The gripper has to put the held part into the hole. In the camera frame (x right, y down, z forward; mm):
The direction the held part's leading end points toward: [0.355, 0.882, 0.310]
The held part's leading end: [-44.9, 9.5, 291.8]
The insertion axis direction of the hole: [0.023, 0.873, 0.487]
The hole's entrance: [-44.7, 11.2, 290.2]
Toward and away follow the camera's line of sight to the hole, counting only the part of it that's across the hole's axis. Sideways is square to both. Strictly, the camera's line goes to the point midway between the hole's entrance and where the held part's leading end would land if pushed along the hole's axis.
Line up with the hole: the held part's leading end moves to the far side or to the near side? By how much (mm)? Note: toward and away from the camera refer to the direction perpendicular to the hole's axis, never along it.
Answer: Near side, 2 mm
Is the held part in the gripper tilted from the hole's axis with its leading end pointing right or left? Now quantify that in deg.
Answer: Right, 17°
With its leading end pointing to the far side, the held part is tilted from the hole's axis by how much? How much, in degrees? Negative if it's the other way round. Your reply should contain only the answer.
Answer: -13
